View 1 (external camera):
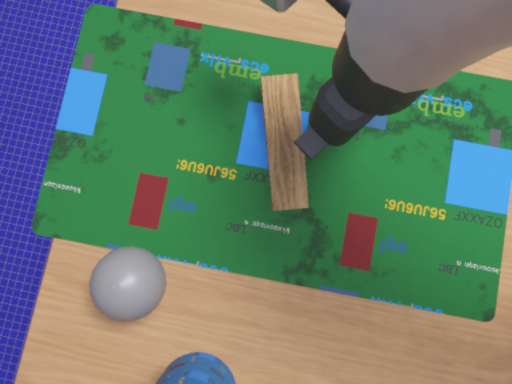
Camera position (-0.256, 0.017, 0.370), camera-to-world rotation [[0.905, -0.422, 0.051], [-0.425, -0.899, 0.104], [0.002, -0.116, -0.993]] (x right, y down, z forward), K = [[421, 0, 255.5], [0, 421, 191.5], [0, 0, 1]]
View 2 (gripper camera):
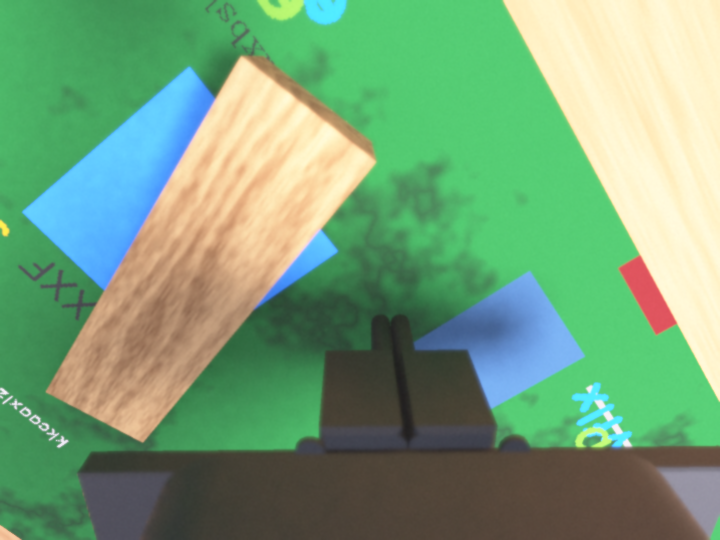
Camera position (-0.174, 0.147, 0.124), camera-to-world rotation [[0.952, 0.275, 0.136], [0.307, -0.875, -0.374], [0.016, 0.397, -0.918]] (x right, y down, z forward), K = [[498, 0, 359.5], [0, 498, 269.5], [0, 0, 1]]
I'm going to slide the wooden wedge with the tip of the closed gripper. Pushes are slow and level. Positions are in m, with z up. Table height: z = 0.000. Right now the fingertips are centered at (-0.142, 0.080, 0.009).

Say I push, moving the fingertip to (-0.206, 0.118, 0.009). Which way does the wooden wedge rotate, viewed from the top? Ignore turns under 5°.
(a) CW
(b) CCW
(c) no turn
b

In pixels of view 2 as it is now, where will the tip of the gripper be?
(174, 142)

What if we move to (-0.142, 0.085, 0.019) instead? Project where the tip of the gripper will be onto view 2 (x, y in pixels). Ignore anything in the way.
(398, 357)
